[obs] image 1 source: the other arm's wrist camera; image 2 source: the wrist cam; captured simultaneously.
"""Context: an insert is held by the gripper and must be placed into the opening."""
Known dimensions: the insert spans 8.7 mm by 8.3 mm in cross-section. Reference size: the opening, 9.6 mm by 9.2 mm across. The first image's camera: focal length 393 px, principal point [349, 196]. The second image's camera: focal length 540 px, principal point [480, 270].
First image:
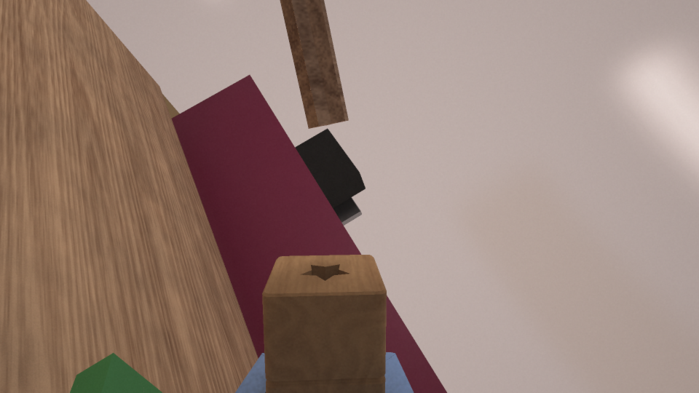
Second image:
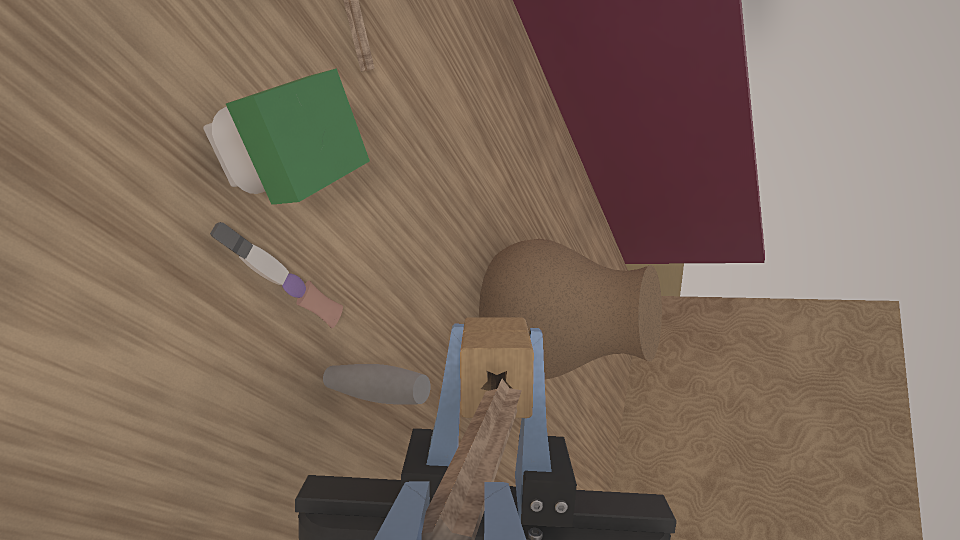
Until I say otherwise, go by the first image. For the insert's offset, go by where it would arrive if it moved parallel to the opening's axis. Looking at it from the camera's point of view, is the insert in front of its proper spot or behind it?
behind
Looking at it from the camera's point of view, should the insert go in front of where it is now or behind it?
front
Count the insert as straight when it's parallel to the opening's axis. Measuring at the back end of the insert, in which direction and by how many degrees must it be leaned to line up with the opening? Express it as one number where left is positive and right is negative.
-12°
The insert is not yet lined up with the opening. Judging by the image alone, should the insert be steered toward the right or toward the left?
Toward the left
